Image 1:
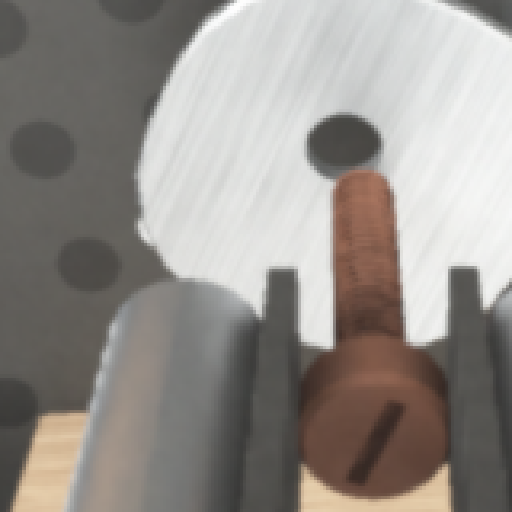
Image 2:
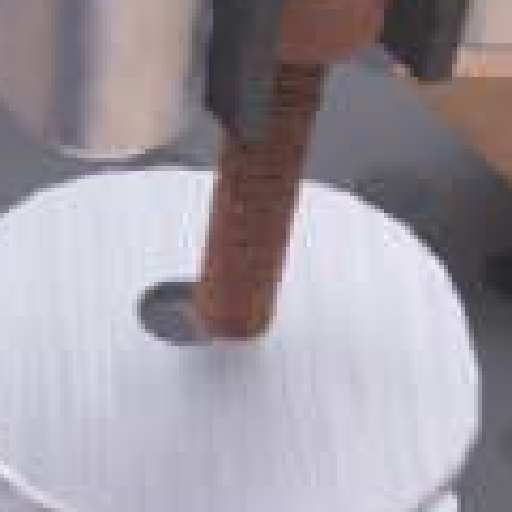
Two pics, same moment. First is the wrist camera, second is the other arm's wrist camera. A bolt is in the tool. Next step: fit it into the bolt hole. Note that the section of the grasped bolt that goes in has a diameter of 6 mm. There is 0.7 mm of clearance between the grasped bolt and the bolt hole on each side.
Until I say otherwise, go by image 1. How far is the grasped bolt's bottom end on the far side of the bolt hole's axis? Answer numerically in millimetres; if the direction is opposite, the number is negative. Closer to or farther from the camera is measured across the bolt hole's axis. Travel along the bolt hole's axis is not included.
+3.6
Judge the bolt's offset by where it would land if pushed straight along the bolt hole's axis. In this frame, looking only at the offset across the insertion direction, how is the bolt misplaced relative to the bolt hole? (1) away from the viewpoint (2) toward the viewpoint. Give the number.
1
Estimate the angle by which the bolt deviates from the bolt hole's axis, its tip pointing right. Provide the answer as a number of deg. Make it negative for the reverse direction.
-2
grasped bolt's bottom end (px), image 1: (362, 194)
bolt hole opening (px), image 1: (344, 148)
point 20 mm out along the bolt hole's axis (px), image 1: (340, 290)
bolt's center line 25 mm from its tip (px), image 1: (373, 394)
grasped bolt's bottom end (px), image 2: (232, 316)
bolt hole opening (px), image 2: (185, 311)
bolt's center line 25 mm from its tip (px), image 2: (289, 19)
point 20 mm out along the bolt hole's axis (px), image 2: (214, 88)
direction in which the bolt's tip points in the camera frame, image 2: [-0.04, 0.66, 0.75]
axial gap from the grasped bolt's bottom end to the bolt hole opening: 2.0 mm
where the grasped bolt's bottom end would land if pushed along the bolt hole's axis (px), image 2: (229, 336)
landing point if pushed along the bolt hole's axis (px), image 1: (362, 182)
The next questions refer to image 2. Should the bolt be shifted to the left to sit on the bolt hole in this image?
Yes
